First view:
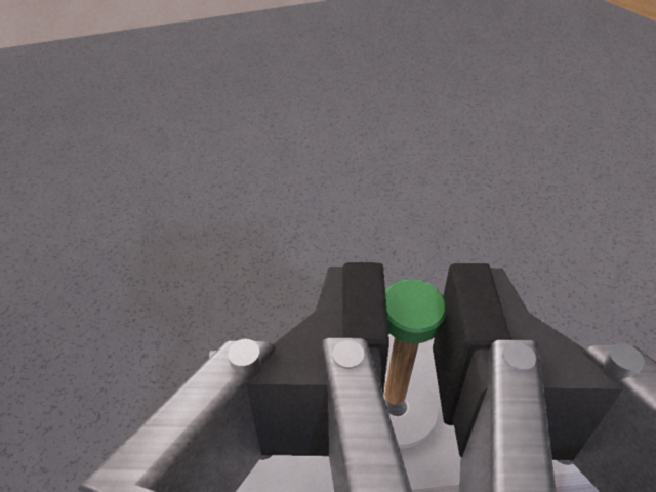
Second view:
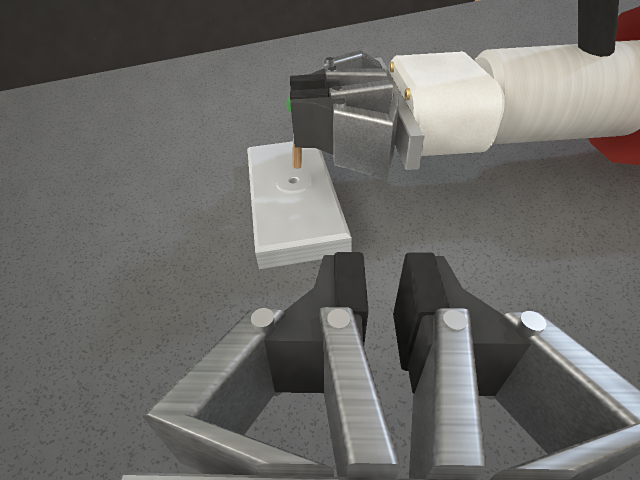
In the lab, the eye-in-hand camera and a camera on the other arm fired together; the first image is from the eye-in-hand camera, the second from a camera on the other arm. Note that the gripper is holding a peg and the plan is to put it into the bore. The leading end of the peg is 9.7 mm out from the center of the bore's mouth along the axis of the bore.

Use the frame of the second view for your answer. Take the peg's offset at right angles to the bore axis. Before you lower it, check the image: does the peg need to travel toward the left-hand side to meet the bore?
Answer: Yes
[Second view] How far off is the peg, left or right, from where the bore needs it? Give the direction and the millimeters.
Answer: 2.7 mm right
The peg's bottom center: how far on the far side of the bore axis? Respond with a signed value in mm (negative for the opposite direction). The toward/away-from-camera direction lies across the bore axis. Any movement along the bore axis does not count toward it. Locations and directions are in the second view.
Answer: -1.3
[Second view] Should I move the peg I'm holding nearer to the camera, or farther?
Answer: I should move it farther.
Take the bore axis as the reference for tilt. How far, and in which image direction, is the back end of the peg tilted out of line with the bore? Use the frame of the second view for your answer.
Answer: 6° to the right
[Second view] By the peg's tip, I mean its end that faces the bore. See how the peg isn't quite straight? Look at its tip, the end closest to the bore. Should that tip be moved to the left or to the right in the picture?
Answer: Right
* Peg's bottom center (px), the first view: x=395, y=394
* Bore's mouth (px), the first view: x=396, y=405
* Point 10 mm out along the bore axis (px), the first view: x=399, y=383
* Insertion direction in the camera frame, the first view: [0.03, 0.74, 0.67]
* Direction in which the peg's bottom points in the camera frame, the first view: [0.00, 0.66, 0.75]
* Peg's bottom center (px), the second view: x=297, y=166
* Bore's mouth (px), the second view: x=293, y=180
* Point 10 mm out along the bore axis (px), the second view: x=292, y=165
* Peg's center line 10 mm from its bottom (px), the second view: x=297, y=149
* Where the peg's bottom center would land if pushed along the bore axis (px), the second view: x=298, y=180
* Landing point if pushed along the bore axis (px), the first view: x=392, y=415
